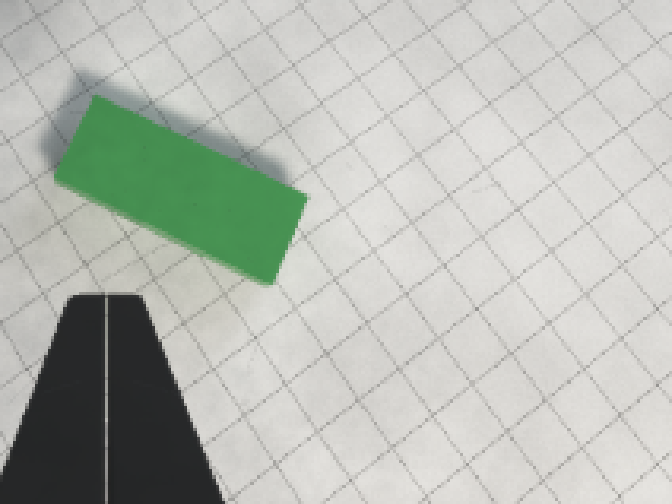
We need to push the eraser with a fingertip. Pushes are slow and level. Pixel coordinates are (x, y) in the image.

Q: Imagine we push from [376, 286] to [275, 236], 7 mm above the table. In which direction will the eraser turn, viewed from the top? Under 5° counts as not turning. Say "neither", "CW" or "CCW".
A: neither
